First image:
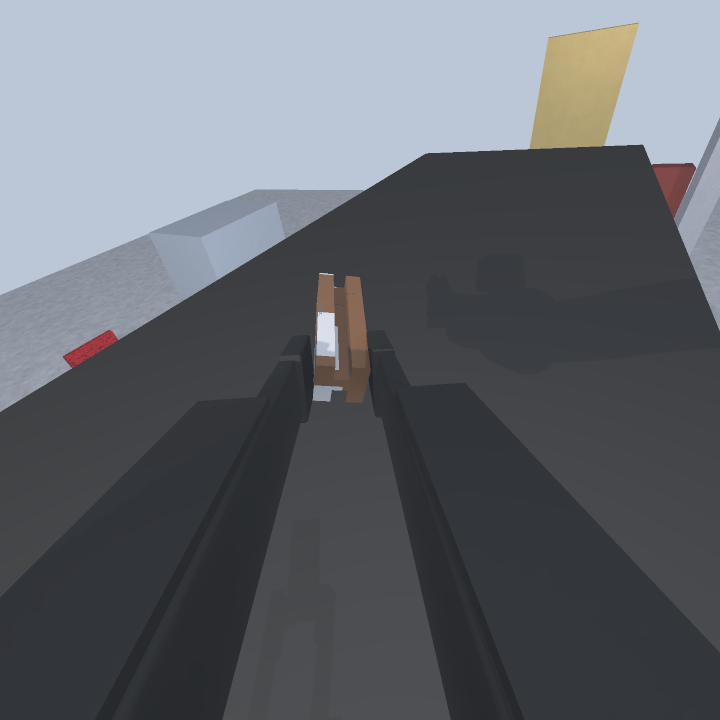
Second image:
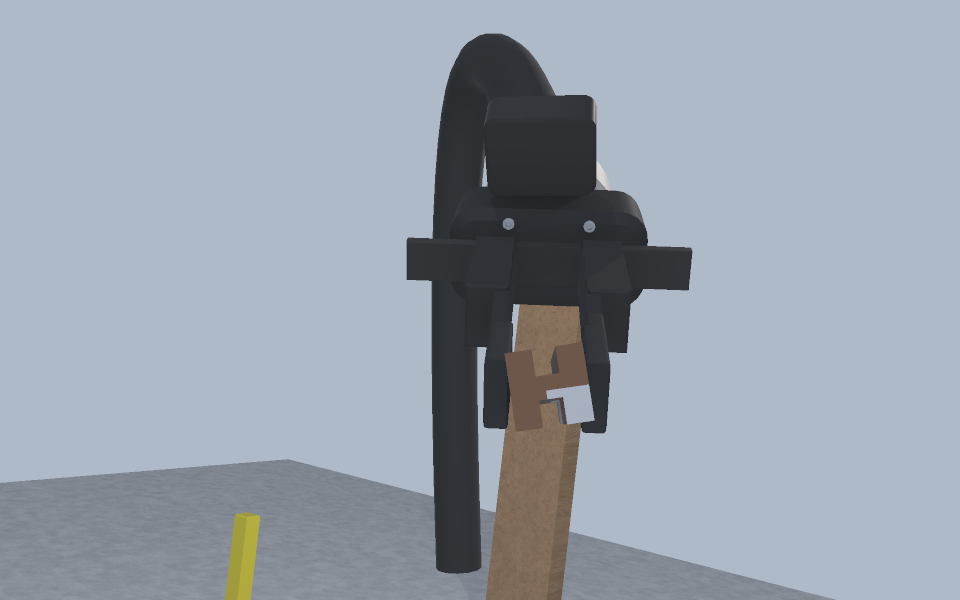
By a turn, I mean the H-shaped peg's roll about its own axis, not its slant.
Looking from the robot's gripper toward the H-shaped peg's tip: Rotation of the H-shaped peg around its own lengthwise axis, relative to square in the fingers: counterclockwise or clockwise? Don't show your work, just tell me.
Clockwise
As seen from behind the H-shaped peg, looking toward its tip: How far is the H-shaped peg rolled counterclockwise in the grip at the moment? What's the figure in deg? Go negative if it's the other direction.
-10.8
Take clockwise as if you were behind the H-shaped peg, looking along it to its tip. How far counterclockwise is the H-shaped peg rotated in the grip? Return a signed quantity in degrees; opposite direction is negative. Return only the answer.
-10.8
